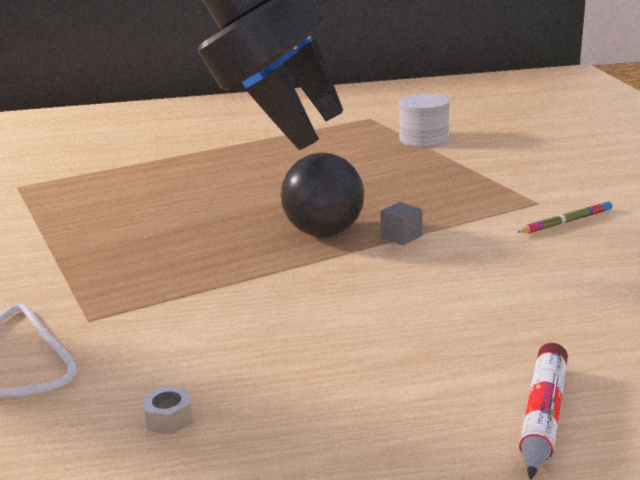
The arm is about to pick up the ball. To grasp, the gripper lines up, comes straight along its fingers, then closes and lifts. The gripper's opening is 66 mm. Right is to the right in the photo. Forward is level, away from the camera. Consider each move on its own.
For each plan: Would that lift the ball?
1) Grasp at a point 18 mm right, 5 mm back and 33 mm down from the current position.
No
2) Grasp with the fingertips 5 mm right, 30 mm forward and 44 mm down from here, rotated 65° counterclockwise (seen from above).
No
